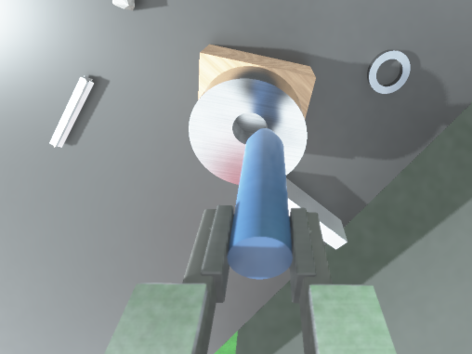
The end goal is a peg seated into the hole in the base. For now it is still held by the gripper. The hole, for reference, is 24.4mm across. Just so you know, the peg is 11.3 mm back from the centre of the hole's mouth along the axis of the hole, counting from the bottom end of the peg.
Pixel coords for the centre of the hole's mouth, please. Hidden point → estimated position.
[250, 129]
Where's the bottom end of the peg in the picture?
[265, 138]
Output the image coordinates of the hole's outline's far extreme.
[248, 145]
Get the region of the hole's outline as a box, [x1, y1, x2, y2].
[232, 112, 267, 145]
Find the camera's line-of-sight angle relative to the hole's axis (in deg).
24.8°
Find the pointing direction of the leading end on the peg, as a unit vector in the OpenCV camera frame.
[-0.05, -0.58, 0.82]
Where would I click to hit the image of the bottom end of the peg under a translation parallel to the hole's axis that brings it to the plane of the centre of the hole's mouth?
[265, 131]
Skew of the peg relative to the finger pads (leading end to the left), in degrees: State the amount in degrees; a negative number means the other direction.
0.0
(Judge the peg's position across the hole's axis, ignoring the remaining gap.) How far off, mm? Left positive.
-10.6 mm
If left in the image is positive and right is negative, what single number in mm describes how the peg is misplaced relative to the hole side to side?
-10.6 mm
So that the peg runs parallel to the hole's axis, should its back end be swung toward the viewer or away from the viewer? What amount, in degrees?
0.0°
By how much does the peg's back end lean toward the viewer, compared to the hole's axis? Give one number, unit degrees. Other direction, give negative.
0.0
